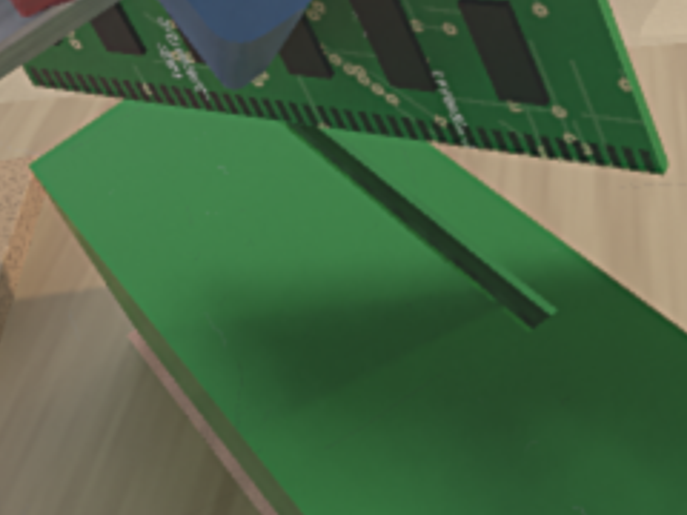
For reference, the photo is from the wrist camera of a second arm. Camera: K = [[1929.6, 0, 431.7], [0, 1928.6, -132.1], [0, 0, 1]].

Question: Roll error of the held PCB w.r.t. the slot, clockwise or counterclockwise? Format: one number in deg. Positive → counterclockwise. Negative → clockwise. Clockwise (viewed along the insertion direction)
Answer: 29
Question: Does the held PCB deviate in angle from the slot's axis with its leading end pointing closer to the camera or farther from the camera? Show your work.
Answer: If it were straight, the held PCB would be seen about 61° from end-on
It's seen about 51° from end-on
Its back end leans 61 - 51 = 10° closer to the camera, so its leading end points farther from the camera
So: farther
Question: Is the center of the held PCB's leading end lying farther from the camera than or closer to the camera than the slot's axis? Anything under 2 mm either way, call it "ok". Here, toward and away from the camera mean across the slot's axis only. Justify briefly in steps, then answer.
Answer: Leading end at (318, 122), slot at (355, 166)
Gap along the axis ≈ 12.9 mm
Pushed straight in, it lands at (364, 203)
Its miss has a component of 36.4 px closer to the camera
Scale that way ≈ 4.27 px/mm
Offset = 36.4 / 4.27 = 8.5 mm
So: closer
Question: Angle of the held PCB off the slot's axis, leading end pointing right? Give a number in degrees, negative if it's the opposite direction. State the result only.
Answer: -2
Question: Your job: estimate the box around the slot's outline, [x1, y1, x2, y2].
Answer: [219, 56, 542, 320]
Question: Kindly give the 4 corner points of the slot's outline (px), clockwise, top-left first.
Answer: (219, 66), (233, 56), (542, 305), (524, 320)
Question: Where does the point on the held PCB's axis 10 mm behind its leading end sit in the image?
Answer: (287, 62)
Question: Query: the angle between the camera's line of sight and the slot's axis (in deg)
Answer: 59
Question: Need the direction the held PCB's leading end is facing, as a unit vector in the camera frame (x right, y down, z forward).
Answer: [0.32, 0.77, 0.55]
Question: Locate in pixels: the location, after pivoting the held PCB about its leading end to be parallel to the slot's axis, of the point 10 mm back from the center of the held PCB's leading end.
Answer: (280, 57)
